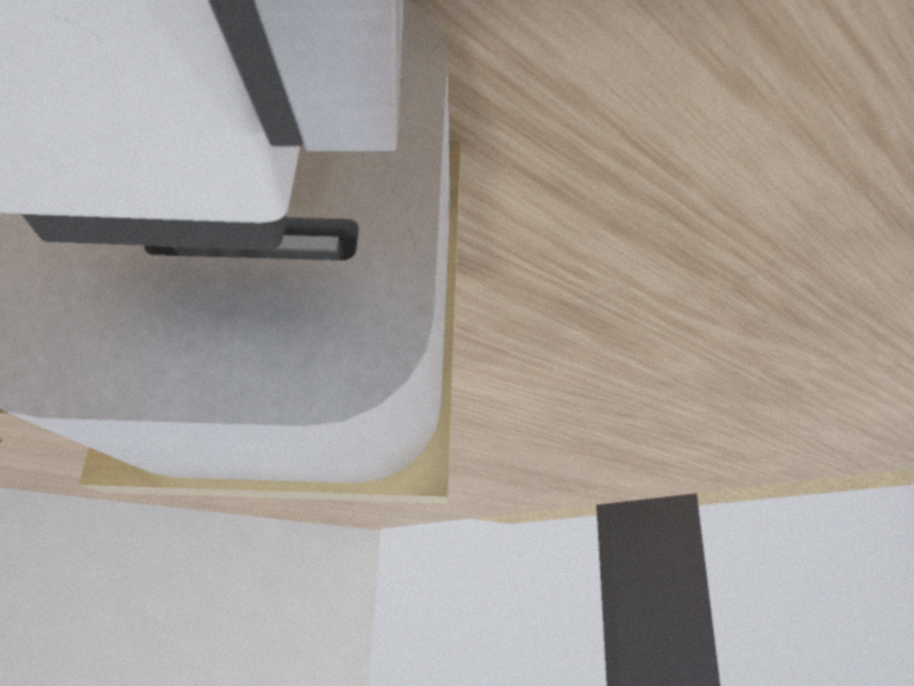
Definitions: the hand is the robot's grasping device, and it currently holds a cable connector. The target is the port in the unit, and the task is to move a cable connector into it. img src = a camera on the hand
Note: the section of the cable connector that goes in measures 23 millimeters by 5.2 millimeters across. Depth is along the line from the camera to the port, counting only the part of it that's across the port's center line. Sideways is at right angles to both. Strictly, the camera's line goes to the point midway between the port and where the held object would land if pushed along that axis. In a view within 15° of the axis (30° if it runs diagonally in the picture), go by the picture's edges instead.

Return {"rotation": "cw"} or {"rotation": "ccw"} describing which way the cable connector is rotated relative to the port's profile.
{"rotation": "ccw"}
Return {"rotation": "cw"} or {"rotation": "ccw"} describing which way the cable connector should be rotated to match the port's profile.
{"rotation": "cw"}
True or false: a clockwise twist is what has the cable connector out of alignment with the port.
False
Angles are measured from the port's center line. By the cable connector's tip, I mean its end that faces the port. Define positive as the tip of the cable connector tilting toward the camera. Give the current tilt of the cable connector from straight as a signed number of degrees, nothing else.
5
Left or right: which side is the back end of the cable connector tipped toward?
Right
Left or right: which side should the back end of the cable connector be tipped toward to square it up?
Left
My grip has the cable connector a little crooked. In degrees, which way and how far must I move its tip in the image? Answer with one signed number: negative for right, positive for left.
-8°
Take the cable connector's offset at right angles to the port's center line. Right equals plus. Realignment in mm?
6.7 mm
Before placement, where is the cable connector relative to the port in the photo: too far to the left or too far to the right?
It's too far to the left.
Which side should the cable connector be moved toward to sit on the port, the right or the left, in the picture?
right
